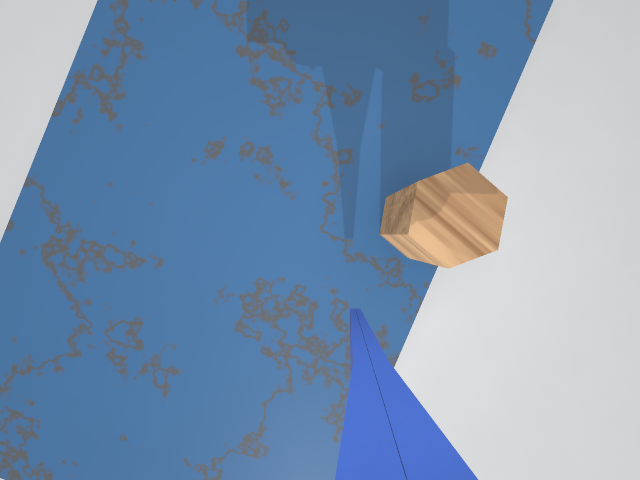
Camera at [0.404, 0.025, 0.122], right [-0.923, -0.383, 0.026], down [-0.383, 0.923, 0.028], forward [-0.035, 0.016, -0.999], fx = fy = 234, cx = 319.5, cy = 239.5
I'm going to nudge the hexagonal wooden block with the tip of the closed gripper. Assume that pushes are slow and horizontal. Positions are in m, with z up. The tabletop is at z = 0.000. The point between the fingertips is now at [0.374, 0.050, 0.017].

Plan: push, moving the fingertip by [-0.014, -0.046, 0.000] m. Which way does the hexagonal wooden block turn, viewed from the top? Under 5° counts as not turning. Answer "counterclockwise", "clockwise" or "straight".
straight

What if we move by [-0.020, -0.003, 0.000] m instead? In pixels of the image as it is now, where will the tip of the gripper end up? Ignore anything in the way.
[397, 320]

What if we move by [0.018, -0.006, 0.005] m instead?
[323, 286]
